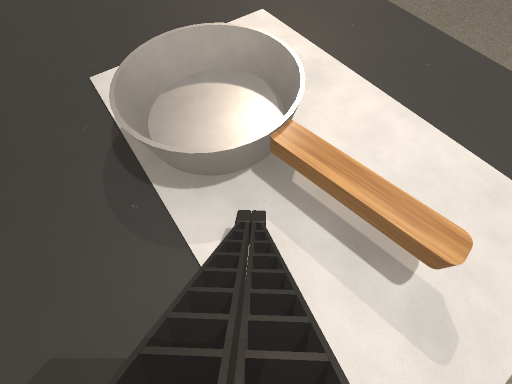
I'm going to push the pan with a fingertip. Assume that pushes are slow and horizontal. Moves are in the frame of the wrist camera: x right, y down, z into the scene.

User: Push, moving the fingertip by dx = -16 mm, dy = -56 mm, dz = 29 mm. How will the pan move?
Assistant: It slides along with almost no turn.
